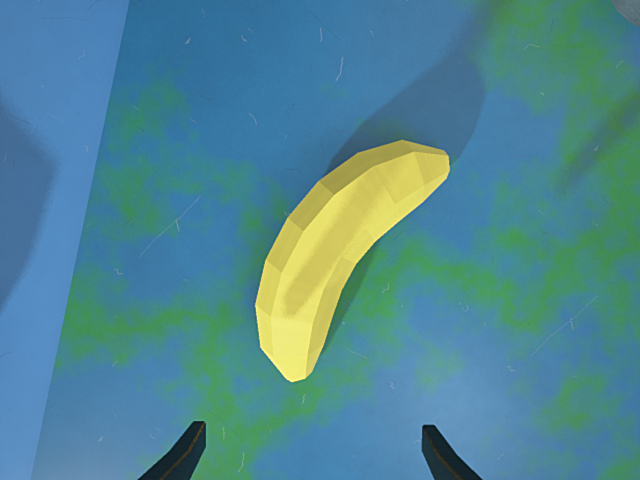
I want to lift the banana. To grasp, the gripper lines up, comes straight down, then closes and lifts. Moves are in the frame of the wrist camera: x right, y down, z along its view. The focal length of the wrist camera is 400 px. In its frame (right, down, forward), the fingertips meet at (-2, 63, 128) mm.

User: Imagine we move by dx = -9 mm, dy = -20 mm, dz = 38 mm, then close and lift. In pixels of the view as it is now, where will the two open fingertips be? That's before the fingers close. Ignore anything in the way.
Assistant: (210, 341) and (376, 344)

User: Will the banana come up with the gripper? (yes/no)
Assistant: yes
